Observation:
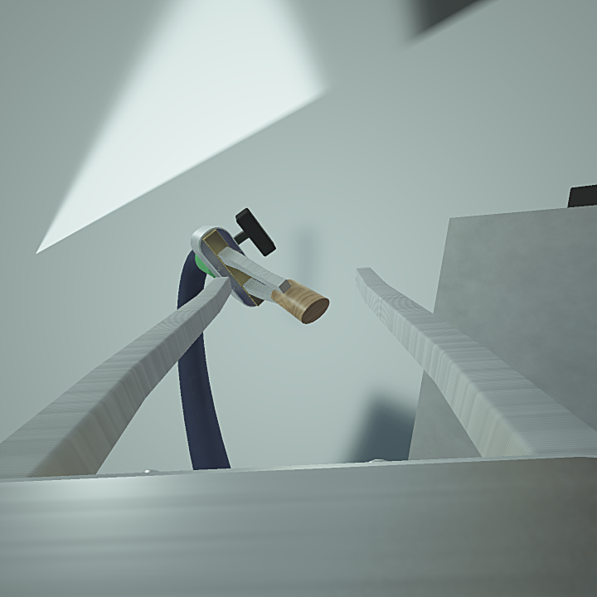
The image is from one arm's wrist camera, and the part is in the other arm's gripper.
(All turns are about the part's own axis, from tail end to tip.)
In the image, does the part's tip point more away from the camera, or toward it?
toward
